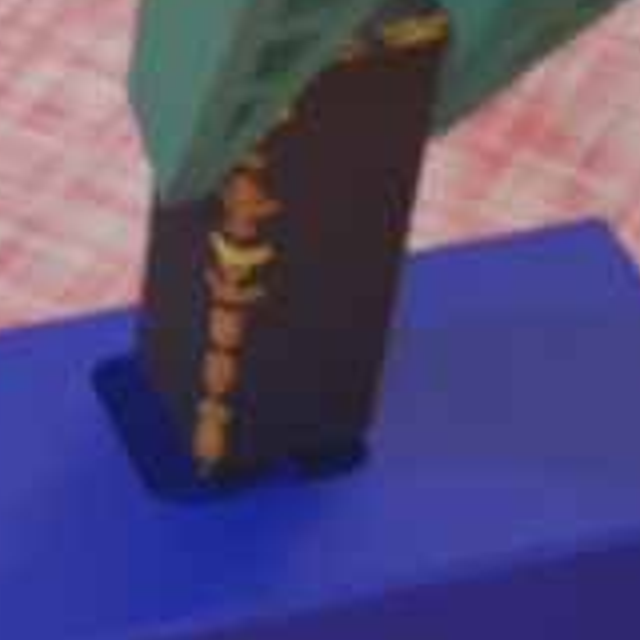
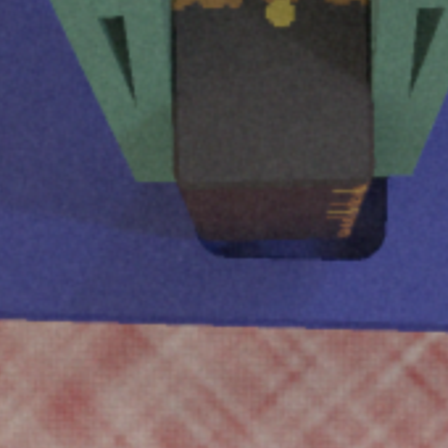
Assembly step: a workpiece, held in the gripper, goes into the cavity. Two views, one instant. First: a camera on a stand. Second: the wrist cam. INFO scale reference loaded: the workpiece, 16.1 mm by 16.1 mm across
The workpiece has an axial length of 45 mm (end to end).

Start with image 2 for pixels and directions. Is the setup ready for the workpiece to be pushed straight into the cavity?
No. Swing the workpiece's rear end 2.1° to the left and 6.0° toward the bottom of the picture, pivoting on its tip. Turn it 2.9° clockwise, as seen from its rear end. Move the workpiece 1.9 mm to the right. Then slide it straight in.
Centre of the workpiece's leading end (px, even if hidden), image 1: (251, 390)
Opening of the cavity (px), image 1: (228, 414)
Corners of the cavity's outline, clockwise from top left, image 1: (80, 362), (295, 321), (381, 468), (157, 513)
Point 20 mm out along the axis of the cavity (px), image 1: (251, 229)
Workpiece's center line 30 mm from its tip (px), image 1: (291, 128)
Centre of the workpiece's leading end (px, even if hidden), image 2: (273, 162)
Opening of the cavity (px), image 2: (292, 163)
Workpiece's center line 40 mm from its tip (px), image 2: (272, 96)
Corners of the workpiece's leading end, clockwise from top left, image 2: (198, 91), (344, 87), (348, 233), (201, 237)
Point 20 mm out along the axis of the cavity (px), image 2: (286, 156)
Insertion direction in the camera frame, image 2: [0.07, -0.08, 0.99]
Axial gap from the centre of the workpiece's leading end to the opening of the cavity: 2.3 mm
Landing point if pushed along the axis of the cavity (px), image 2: (274, 163)
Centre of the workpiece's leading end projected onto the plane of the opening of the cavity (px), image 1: (248, 410)
